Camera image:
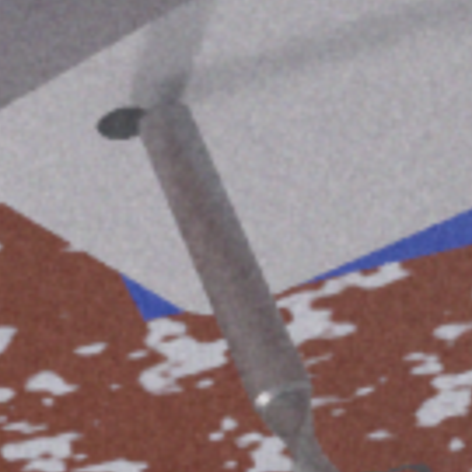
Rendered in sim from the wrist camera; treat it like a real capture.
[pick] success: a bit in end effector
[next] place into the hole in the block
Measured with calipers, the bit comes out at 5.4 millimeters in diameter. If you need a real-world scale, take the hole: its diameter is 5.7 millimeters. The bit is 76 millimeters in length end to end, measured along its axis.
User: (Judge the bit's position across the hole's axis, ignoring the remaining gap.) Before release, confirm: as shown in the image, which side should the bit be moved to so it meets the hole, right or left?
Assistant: Left
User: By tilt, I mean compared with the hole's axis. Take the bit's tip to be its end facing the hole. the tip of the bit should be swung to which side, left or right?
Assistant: right
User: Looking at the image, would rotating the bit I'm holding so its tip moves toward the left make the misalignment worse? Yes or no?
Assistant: Yes
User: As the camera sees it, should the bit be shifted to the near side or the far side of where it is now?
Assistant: the far side
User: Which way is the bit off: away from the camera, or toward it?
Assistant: toward
